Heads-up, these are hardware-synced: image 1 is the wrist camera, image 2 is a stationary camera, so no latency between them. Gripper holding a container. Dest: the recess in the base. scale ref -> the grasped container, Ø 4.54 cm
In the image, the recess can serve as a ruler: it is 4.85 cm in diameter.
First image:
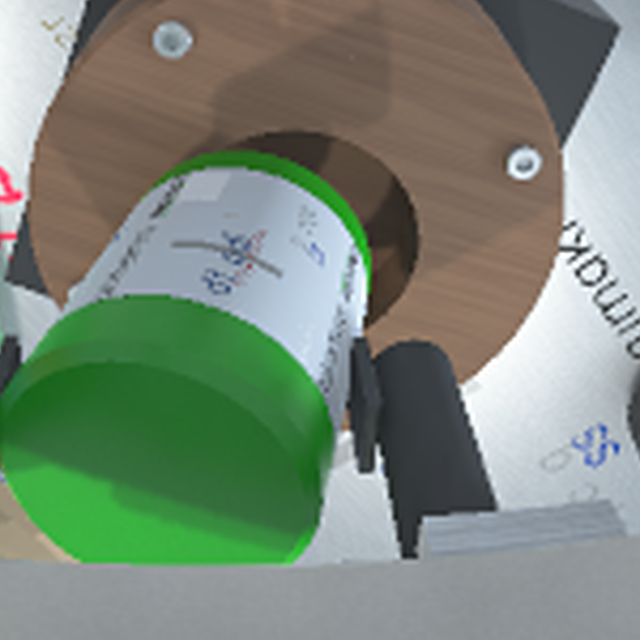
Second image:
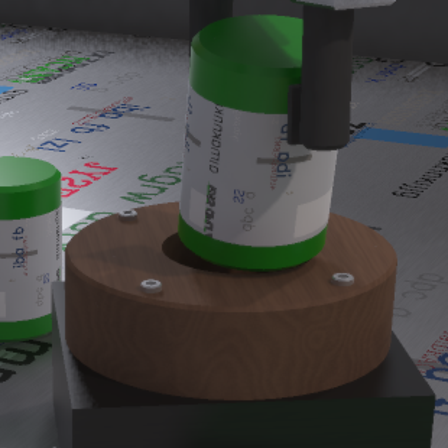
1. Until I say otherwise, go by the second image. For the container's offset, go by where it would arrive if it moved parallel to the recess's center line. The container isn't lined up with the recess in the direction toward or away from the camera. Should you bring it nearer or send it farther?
Farther
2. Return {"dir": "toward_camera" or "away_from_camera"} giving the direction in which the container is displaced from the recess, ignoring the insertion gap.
{"dir": "toward_camera"}
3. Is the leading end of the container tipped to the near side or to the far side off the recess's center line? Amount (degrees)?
Far side, 9°
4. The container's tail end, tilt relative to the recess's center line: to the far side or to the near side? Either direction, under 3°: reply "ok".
Near side
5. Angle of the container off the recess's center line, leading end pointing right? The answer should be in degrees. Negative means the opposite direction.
-3
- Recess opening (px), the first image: (292, 247)
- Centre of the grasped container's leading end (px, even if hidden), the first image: (249, 259)
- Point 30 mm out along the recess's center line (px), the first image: (290, 339)
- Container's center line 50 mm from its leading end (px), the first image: (176, 424)
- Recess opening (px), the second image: (238, 247)
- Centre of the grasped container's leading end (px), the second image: (250, 239)
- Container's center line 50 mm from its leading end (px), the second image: (266, 87)
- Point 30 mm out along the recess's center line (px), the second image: (242, 155)
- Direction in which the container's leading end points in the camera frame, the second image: [0.00, 0.83, 0.56]
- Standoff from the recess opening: 5.3 mm
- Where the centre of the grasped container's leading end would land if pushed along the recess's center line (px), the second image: (250, 255)
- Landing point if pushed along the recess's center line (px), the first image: (250, 244)
